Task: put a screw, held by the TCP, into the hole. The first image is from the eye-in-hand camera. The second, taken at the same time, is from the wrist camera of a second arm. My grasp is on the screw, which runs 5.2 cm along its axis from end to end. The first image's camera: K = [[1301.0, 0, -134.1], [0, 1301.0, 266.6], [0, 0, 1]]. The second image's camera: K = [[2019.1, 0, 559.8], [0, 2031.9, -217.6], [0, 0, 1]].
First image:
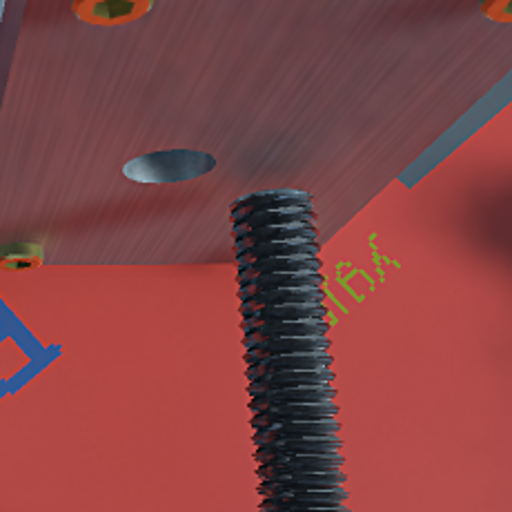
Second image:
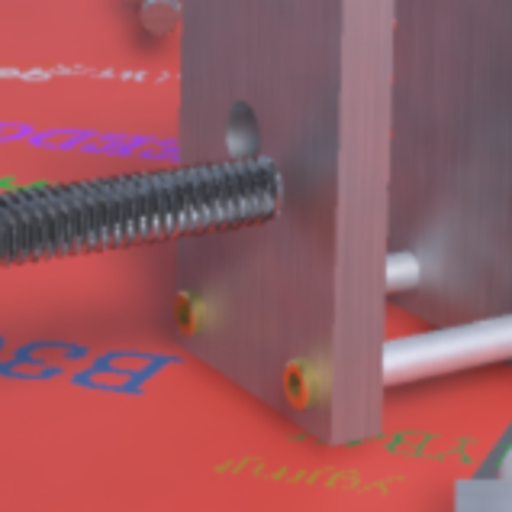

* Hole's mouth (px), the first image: (169, 166)
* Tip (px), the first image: (271, 201)
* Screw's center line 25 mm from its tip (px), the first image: (299, 469)
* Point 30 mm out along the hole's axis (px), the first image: (196, 497)
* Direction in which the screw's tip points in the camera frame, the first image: [-0.01, -0.95, 0.30]
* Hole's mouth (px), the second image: (242, 135)
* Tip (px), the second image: (267, 188)
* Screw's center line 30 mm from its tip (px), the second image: (15, 227)
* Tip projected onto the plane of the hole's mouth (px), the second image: (284, 185)
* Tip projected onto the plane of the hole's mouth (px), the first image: (268, 179)
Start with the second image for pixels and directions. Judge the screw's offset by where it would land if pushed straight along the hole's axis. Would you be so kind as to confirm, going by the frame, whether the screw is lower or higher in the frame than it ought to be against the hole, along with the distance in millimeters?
Lower, 6.4 mm
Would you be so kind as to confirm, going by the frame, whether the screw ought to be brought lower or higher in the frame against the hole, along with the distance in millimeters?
Higher, 6.4 mm
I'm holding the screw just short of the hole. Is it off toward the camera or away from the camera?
It's off toward the camera.
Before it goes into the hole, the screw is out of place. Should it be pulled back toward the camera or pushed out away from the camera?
Pushed out
